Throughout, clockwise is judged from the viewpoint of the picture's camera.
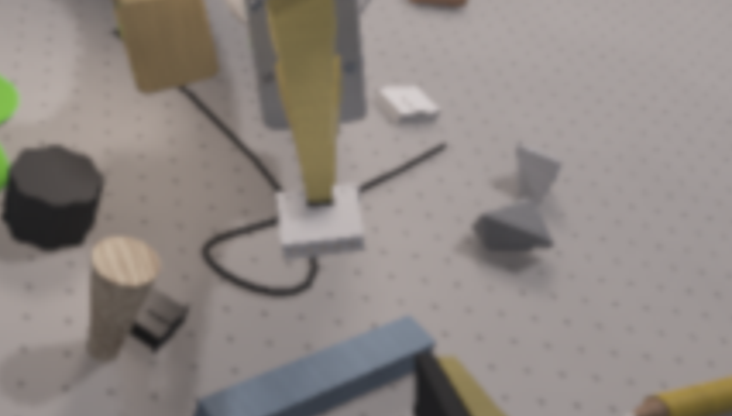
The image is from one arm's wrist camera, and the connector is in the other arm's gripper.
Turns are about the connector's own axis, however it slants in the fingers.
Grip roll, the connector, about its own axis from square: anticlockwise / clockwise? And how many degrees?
anticlockwise, 2°
